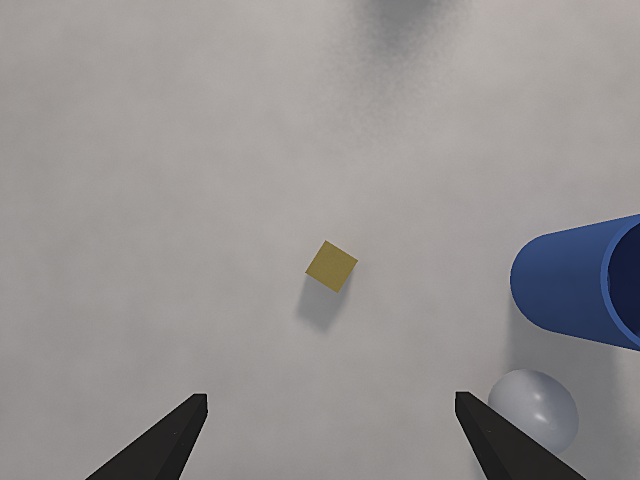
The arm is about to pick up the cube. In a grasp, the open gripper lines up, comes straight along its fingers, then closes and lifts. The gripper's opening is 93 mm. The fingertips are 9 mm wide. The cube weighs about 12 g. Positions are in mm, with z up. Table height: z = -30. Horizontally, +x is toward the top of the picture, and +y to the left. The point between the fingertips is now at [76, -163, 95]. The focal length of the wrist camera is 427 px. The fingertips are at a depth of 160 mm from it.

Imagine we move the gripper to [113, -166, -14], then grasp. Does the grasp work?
No

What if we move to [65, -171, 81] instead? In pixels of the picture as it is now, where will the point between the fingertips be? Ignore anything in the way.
[349, 421]

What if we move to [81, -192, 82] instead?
[403, 379]
